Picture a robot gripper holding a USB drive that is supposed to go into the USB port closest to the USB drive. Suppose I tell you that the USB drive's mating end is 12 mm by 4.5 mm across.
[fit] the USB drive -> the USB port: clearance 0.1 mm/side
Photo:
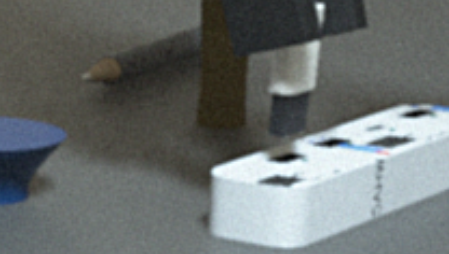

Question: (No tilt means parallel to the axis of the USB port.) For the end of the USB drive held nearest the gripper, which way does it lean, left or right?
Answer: right
